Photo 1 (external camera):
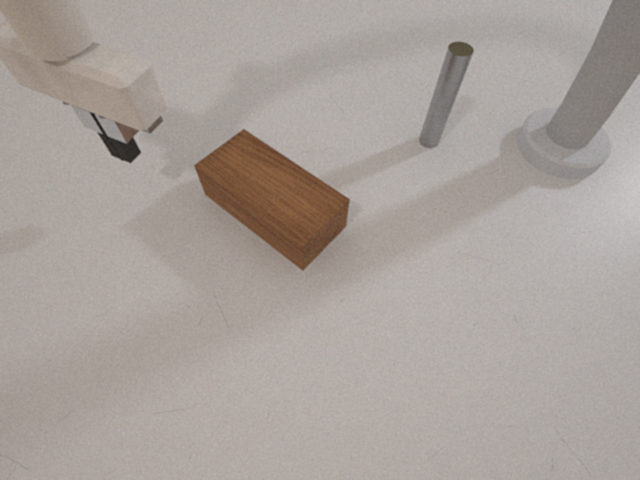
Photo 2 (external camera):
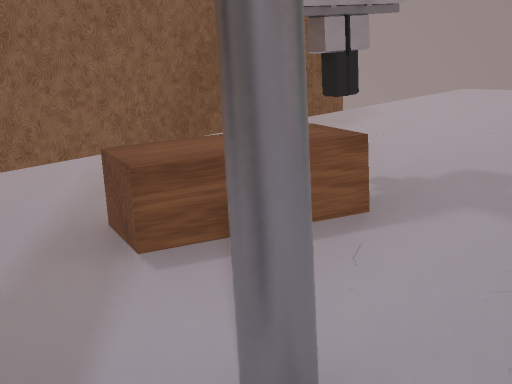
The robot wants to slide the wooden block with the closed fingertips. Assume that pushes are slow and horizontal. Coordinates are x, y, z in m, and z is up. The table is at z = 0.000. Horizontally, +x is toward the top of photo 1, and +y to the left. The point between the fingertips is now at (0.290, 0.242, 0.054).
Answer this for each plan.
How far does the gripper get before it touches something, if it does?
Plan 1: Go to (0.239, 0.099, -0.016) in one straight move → About 0.080 m
